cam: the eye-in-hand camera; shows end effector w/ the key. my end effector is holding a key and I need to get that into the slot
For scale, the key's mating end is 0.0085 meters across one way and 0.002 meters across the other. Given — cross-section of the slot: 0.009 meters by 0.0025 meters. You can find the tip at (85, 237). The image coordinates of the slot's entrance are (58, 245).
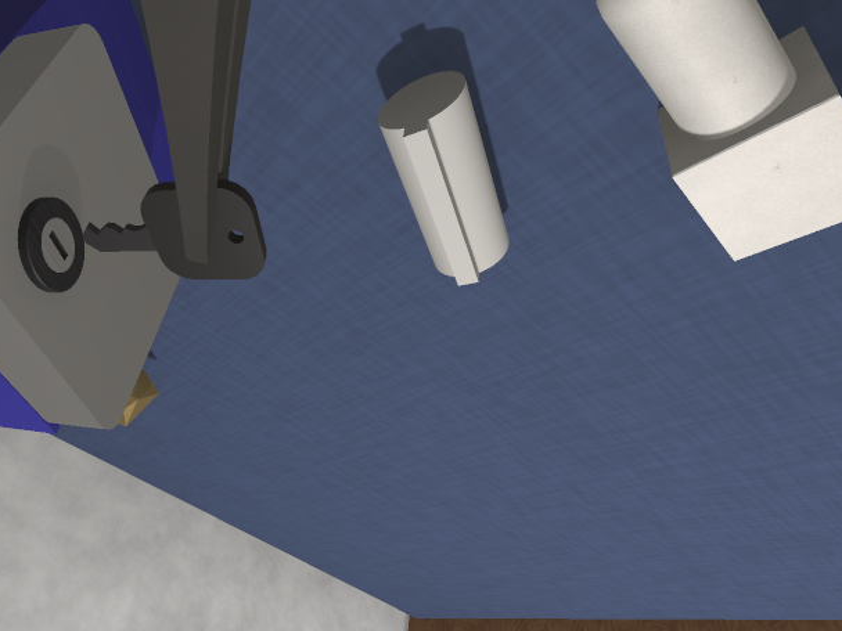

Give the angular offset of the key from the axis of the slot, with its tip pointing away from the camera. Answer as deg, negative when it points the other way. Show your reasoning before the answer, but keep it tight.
If it were straight, the key would be seen about 56° from end-on
It's seen about 56° from end-on
Its tail end leans 56 - 56 = 0°
Answer: 0
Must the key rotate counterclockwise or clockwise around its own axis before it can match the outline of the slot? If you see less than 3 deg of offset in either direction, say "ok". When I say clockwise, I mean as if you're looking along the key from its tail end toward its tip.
ok
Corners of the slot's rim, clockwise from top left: (52, 229), (68, 254), (64, 261), (48, 235)
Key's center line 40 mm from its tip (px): (226, 233)
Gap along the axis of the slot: 9.5 mm
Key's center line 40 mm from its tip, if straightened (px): (226, 233)
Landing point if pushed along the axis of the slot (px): (55, 237)
